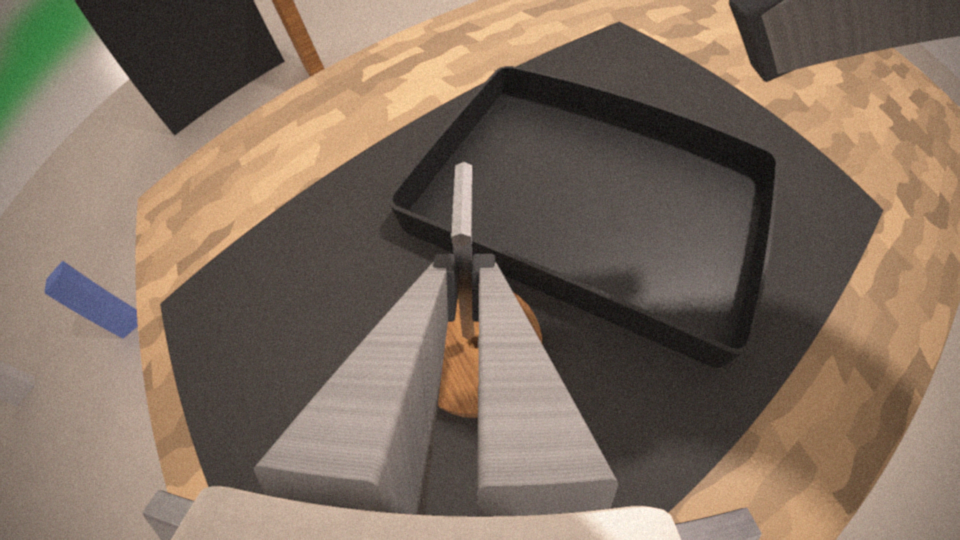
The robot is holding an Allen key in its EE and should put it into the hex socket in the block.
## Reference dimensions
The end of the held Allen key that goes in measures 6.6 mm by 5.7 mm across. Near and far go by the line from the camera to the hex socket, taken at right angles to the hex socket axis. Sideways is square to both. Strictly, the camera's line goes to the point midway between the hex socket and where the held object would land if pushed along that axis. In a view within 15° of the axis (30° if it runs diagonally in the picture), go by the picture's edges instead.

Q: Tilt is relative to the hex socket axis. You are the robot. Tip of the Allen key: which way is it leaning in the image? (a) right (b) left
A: b
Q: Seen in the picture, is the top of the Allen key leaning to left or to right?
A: right
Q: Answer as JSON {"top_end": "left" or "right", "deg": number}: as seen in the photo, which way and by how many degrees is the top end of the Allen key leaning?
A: {"top_end": "right", "deg": 8}
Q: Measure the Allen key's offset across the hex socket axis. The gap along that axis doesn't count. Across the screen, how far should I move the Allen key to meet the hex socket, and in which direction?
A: 0.8 mm to the right
